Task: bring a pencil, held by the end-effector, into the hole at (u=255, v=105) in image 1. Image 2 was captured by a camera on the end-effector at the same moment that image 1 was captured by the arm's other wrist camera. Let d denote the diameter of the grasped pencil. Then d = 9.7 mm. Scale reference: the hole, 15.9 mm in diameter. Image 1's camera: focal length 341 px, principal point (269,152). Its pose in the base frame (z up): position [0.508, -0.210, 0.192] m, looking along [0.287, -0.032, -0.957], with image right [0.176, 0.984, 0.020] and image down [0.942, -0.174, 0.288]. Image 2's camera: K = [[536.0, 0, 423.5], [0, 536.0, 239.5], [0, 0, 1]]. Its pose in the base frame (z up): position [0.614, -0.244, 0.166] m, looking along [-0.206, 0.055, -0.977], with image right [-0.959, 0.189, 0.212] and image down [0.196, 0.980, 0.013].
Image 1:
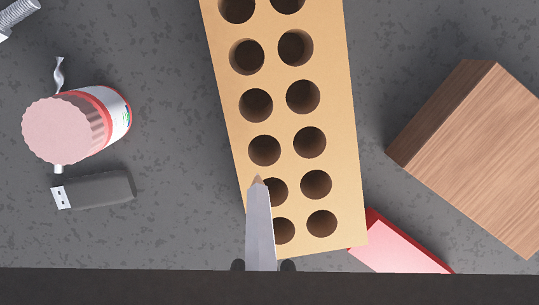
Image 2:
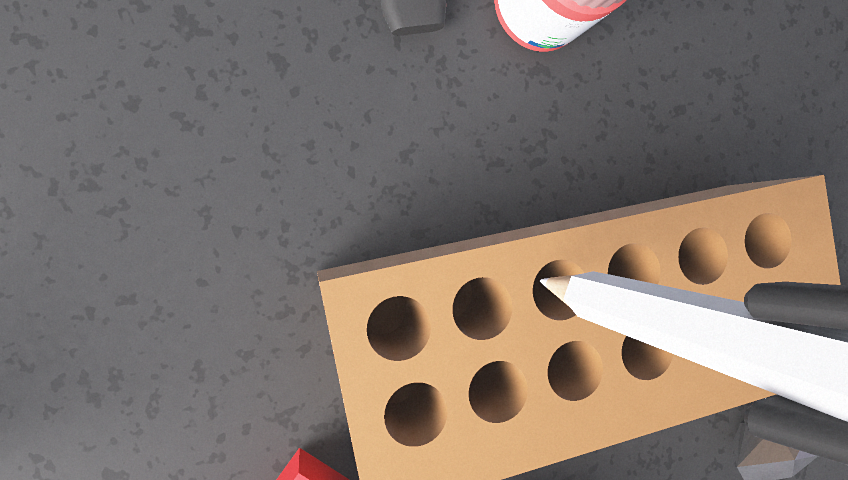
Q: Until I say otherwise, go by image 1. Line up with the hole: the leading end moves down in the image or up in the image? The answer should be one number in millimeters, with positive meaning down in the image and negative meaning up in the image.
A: -30.2
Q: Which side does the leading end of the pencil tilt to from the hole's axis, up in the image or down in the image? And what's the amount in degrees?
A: Up, 1°
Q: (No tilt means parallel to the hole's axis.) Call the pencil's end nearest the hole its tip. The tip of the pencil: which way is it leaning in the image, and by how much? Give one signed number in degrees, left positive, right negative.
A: 2°
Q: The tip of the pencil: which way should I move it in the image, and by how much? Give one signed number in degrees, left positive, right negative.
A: -2°
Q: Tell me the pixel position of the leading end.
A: (257,173)
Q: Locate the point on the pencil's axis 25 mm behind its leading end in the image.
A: (258,197)
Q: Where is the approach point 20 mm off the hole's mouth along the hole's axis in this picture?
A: (254,113)
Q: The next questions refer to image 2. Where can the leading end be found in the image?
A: (542,281)
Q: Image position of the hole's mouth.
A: (634,272)
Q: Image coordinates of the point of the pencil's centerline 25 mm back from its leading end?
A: (593,296)
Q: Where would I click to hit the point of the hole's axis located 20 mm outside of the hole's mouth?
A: (685,278)
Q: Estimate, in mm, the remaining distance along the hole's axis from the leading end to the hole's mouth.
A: 7.7 mm
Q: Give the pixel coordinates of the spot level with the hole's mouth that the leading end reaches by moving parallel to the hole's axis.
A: (529,278)
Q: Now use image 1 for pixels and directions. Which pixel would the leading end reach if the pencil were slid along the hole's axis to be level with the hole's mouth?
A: (257,168)
